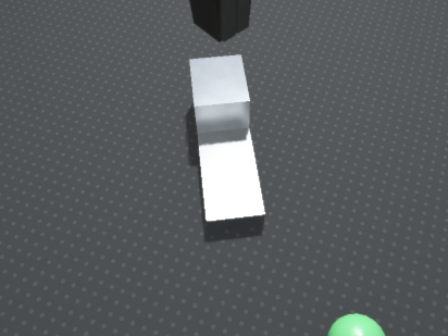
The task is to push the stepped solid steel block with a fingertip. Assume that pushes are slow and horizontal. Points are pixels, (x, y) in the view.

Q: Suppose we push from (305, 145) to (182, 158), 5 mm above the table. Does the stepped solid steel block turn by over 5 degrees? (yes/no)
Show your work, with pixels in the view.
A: In the view, it goes mostly left.
The center of mass is at (223, 127). Projected to the push's height, it's at (223, 137).
The push's line passes below the center of mass.
Pushing left, below the center of mass, turns it clockwise.
Answer: yes
